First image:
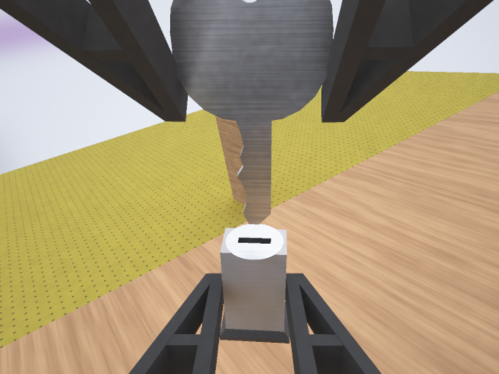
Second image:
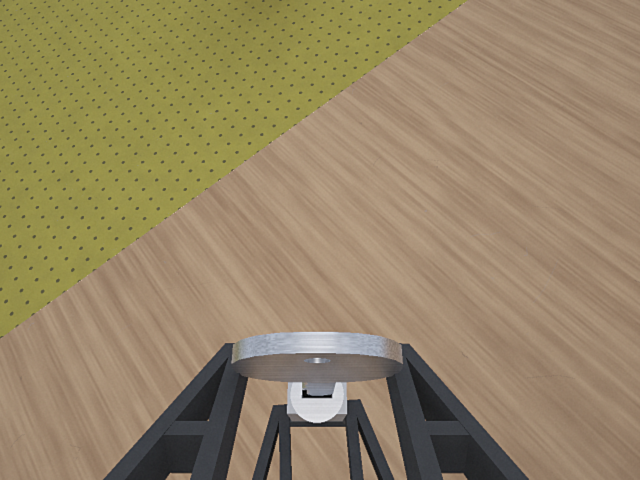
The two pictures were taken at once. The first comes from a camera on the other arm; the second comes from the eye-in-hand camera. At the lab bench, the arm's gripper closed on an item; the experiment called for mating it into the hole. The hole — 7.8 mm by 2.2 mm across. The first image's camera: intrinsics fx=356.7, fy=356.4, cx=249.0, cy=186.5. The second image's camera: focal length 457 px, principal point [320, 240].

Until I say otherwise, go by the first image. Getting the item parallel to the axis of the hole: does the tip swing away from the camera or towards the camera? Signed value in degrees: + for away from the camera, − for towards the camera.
0
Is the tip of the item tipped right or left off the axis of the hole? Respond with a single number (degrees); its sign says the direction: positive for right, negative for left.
0
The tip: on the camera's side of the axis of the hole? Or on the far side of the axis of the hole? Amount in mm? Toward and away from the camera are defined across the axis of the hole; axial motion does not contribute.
0.0 mm
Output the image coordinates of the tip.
[254, 222]
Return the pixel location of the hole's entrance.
[254, 240]
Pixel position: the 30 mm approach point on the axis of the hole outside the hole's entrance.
[252, 117]
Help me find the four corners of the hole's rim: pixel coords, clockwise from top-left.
[238, 237], [271, 238], [271, 244], [237, 243]
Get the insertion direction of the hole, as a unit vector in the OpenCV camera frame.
[0.02, 0.87, 0.49]
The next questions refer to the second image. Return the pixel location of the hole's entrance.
[317, 393]
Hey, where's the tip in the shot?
[317, 391]
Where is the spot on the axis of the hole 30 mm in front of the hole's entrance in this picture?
[317, 374]
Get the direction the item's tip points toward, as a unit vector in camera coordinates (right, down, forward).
[-0.01, 0.43, 0.90]
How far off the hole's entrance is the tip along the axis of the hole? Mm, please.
5.3 mm
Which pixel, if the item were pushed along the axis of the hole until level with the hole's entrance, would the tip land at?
[317, 393]
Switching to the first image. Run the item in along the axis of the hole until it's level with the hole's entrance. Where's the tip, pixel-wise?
[254, 240]
